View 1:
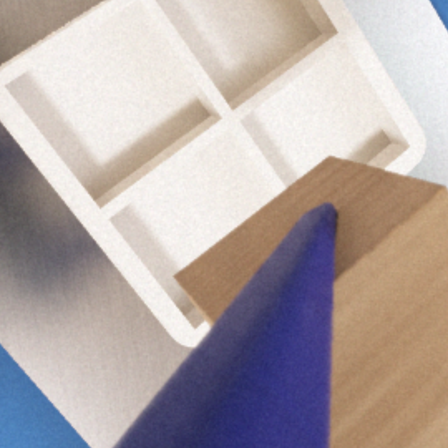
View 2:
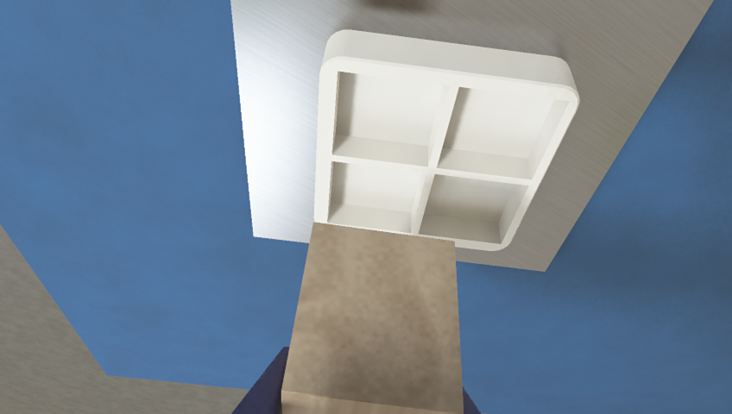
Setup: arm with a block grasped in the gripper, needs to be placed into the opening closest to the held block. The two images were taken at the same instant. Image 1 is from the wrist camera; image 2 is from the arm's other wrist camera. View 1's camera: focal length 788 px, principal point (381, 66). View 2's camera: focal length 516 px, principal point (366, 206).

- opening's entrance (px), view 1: (212, 228)
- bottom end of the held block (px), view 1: (304, 286)
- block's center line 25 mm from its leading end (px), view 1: (347, 316)
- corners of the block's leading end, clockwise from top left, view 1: (172, 275), (328, 154), (418, 295), (279, 422)
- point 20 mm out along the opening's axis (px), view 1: (229, 240)
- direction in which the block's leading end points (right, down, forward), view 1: [-0.45, 0.00, 0.89]
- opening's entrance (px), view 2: (386, 122)
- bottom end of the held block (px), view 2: (374, 271)
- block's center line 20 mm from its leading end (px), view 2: (370, 323)
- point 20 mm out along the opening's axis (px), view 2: (384, 152)
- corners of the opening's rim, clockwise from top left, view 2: (337, 71), (449, 85), (428, 166), (331, 154)
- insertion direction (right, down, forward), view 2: [0.07, -0.74, 0.67]
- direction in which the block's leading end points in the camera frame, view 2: [0.07, -0.74, 0.67]
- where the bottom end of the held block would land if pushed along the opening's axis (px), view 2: (385, 125)
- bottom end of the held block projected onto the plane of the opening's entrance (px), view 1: (216, 224)
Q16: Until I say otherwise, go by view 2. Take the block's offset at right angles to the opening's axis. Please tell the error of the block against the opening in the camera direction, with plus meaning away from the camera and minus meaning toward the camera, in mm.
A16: +2 mm
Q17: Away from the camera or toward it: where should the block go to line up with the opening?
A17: Toward it
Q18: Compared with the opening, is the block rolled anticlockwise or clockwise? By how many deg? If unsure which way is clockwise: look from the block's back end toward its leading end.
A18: 1° clockwise
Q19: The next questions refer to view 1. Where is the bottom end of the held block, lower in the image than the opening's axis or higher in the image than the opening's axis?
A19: higher
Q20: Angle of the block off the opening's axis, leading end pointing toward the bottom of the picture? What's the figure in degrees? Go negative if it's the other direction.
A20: 0
